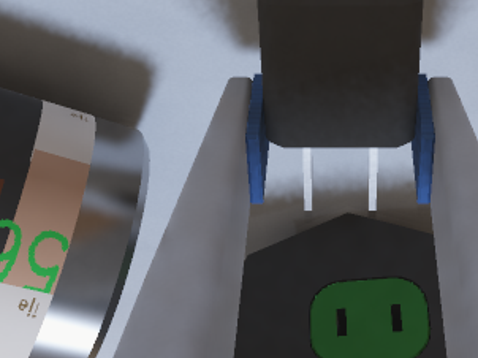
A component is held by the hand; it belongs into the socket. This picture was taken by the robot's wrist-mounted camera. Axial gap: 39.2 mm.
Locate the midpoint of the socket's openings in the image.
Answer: [368, 319]

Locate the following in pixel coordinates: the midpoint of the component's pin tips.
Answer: [340, 201]

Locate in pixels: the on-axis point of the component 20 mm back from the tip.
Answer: [340, 122]

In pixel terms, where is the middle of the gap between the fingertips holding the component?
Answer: [340, 105]

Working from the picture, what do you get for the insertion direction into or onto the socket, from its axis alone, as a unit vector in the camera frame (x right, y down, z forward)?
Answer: [0.09, 0.68, 0.72]

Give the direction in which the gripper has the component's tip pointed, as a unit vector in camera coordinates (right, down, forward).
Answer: [0.00, 0.82, 0.58]

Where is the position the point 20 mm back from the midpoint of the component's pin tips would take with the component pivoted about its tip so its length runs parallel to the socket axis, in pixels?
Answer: [330, 136]

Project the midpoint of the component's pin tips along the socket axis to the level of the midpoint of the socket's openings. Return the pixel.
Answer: [355, 302]

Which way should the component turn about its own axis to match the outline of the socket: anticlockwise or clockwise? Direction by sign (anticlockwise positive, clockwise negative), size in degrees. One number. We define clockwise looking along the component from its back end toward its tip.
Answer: 1.4

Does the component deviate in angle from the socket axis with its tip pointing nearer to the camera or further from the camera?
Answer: nearer

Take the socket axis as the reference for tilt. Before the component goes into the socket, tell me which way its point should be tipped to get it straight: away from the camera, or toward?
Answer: Away

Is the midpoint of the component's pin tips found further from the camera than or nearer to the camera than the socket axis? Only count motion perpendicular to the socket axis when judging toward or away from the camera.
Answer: further

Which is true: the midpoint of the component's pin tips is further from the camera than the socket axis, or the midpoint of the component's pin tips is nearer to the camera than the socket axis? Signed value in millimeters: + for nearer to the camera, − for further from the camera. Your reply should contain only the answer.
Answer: -5.0

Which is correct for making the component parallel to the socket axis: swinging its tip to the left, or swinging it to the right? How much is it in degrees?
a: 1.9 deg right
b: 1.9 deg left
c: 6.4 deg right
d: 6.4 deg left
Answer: c

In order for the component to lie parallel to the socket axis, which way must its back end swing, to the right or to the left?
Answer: left
